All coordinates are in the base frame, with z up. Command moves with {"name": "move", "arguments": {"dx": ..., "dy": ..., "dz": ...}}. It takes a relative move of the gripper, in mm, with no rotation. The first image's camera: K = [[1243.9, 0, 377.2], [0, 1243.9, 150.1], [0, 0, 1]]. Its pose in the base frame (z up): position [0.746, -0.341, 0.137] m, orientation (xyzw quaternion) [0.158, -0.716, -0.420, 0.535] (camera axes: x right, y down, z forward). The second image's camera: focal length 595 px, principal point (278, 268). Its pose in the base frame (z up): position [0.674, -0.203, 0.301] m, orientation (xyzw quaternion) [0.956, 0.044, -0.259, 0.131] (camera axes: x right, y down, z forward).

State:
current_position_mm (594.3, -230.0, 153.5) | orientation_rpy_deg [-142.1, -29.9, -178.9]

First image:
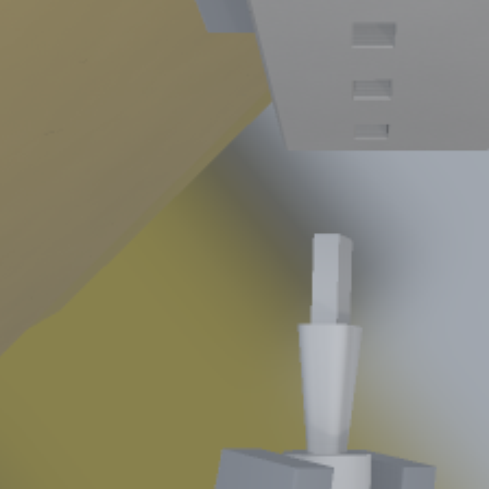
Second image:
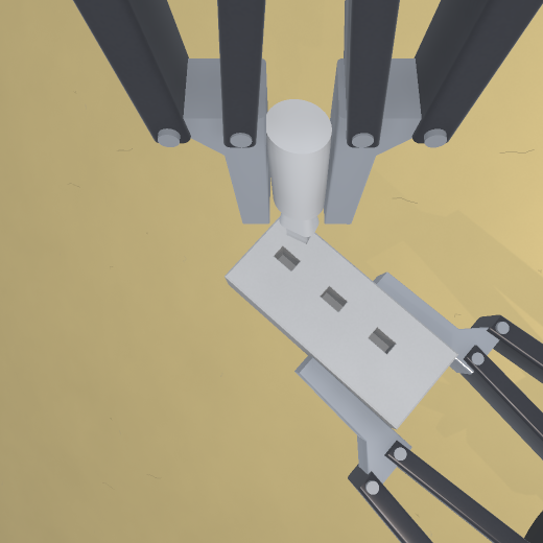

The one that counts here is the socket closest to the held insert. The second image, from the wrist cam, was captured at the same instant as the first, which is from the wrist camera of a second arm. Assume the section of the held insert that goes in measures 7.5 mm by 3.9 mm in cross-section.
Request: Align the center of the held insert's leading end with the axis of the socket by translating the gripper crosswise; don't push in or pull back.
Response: {"name": "move", "arguments": {"dx": -2.4, "dy": -3.8, "dz": 3.7}}
